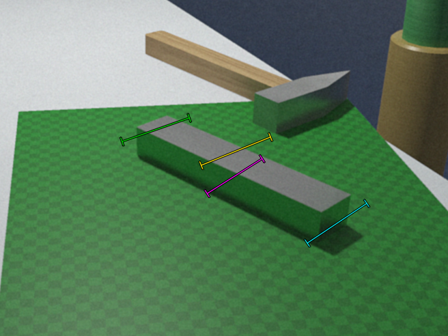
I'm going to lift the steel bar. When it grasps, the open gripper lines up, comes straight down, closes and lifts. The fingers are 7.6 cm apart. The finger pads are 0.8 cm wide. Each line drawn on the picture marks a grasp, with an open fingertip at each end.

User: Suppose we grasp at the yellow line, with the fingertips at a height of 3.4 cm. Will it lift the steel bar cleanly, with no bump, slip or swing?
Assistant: No
